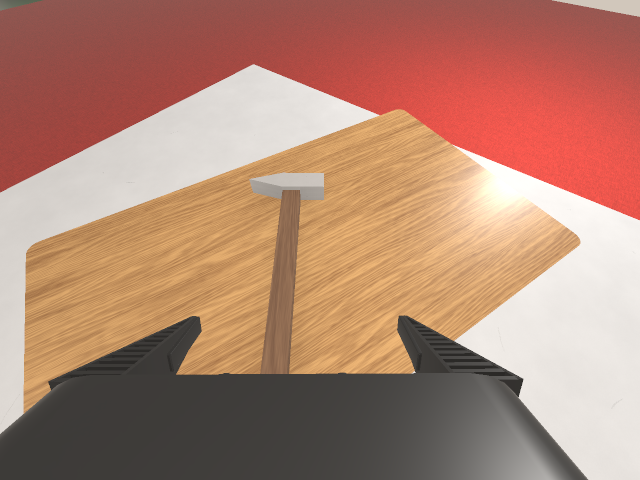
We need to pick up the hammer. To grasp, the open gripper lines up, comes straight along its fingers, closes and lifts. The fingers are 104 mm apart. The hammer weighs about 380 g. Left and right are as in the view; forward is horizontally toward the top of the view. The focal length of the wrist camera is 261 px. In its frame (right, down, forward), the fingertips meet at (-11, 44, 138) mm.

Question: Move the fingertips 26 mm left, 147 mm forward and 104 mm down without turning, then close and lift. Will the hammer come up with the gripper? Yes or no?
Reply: Yes

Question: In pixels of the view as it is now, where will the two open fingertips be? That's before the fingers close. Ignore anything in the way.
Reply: (244, 221) and (332, 221)

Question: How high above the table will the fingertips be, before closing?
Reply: 11 mm
